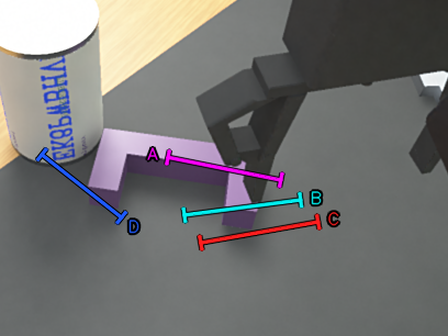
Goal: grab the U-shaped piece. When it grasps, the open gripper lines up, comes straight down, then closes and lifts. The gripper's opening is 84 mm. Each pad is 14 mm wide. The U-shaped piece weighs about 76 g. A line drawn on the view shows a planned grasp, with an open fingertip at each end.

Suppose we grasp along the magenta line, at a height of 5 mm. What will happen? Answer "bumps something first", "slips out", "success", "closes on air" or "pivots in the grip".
bumps something first
